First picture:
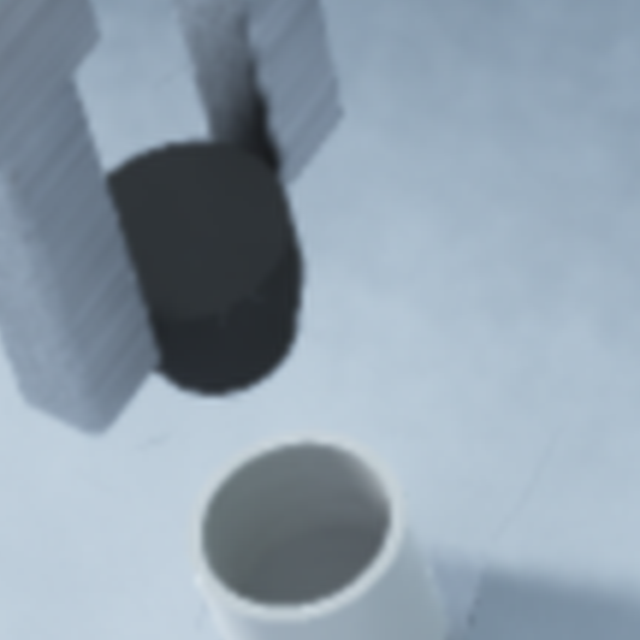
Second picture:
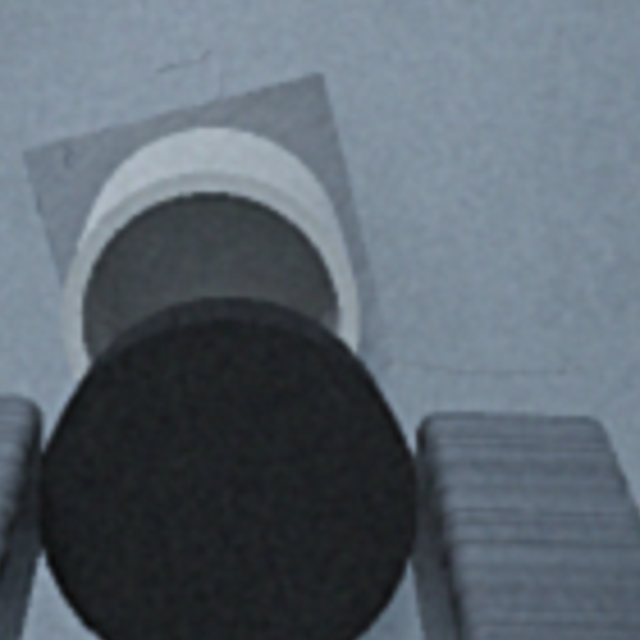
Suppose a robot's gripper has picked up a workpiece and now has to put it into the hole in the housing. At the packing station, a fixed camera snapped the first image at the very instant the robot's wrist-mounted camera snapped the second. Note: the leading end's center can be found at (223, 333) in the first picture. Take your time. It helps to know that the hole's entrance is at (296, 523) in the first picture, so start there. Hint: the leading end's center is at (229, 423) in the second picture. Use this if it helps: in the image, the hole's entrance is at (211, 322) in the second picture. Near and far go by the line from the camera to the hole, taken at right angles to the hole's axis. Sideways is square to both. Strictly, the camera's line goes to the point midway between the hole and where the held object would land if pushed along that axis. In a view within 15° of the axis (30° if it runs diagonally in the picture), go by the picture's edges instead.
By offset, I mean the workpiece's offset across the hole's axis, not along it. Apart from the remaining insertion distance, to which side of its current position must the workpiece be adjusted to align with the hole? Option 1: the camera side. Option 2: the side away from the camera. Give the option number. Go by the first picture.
1
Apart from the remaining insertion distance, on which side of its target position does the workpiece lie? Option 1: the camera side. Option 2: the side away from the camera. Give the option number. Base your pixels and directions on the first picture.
2
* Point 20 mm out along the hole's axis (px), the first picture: (264, 445)
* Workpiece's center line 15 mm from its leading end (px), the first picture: (195, 265)
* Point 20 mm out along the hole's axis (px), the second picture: (208, 372)
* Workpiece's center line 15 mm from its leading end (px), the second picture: (228, 478)
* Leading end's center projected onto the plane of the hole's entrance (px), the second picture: (230, 308)
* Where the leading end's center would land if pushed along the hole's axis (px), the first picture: (294, 508)
